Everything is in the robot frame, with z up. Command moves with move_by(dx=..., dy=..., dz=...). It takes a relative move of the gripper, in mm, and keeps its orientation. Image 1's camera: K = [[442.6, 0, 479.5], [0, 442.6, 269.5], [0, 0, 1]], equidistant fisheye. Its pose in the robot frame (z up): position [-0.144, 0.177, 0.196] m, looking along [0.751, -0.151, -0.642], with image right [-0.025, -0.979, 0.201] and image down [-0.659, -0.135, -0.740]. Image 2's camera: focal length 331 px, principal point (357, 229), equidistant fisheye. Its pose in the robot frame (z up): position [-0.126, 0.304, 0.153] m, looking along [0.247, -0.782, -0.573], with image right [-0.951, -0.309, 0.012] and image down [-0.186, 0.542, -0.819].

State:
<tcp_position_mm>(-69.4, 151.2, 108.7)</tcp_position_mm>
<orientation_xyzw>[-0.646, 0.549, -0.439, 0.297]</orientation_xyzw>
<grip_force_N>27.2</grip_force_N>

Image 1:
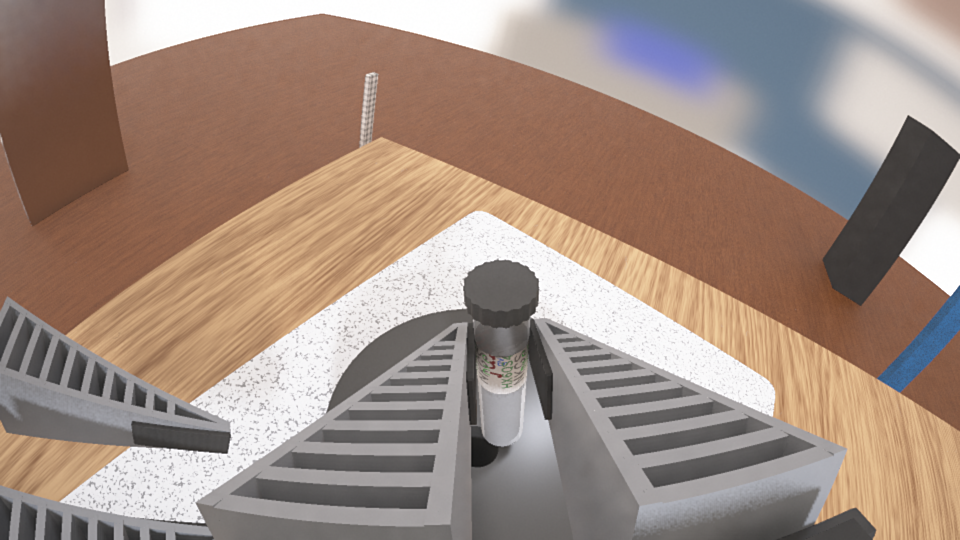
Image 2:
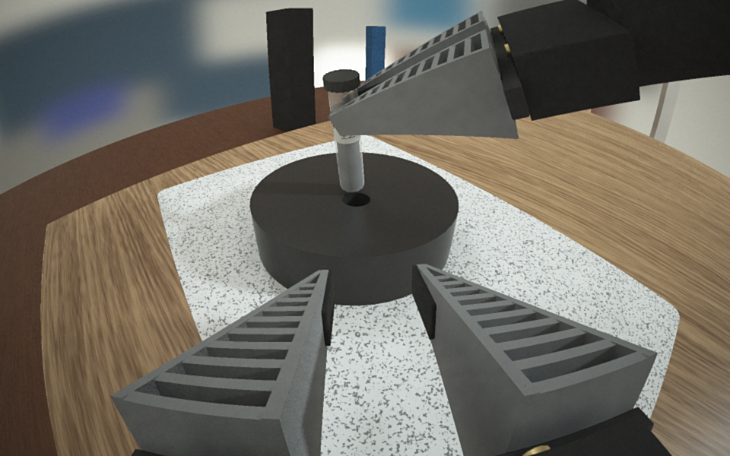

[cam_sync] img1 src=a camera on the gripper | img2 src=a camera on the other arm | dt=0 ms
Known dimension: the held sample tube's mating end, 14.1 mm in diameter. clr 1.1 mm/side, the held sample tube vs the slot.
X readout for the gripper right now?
-69.4 mm
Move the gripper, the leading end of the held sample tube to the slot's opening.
move_by(dx=-5.2, dy=8.7, dz=-3.9)
